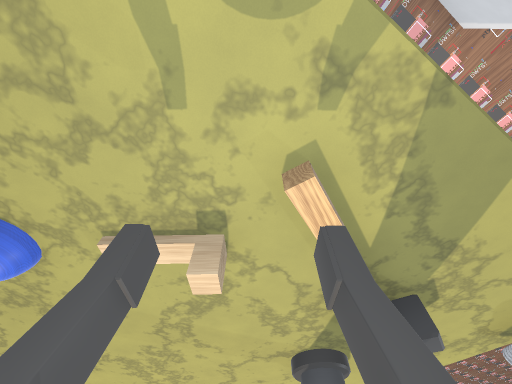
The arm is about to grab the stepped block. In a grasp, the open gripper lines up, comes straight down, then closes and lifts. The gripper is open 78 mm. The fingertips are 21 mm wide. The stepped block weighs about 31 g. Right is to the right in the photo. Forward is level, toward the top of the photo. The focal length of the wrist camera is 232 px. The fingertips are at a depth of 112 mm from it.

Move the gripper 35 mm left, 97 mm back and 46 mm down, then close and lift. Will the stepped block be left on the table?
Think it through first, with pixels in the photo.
Open fingertips: (162, 276) and (249, 277)
Their height above the table: 24 mm
Way in: clear.
The fingers overlap it by 17 mm from their tips.
Width at the pads: 24 mm
Once gripped, the pads press on it head-on.
Weight: about 31 g
Center of mass: (181, 256), 28 mm horizontally from the middle of where it's gripped
The pads can hold that.
Answer: No.
